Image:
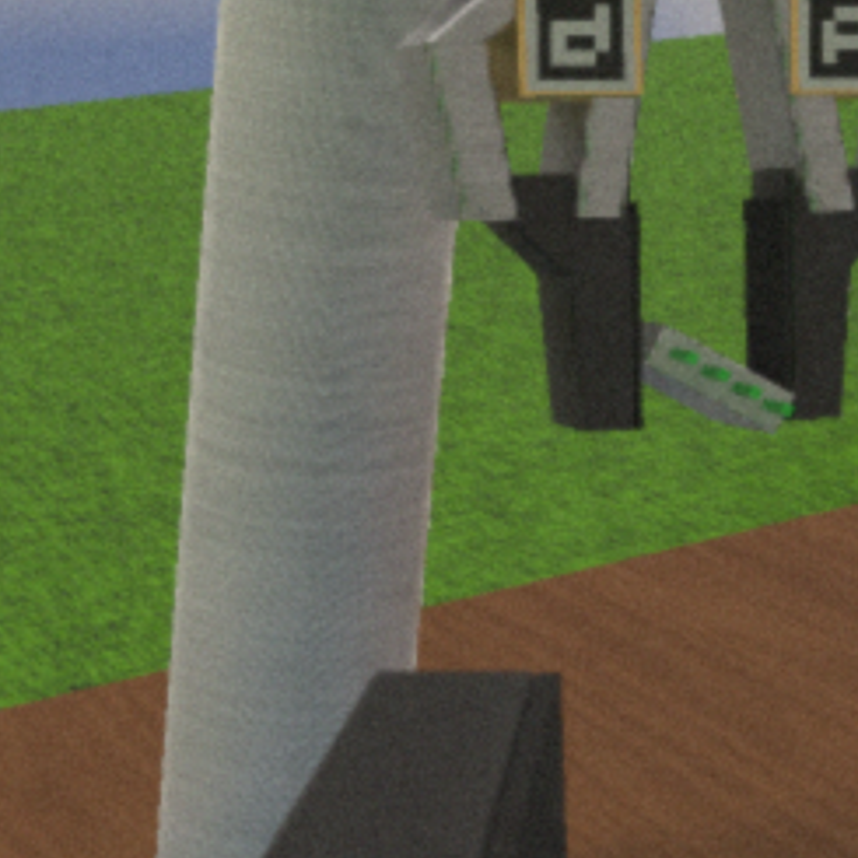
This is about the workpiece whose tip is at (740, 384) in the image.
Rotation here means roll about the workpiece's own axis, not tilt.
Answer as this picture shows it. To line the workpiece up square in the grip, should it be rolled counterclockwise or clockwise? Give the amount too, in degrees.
counterclockwise, 30°
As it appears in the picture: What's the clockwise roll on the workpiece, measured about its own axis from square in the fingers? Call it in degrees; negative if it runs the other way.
+30
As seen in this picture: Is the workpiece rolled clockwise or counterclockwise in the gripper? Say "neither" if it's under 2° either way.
clockwise
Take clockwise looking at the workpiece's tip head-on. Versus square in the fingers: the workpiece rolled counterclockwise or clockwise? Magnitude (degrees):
clockwise, 30°
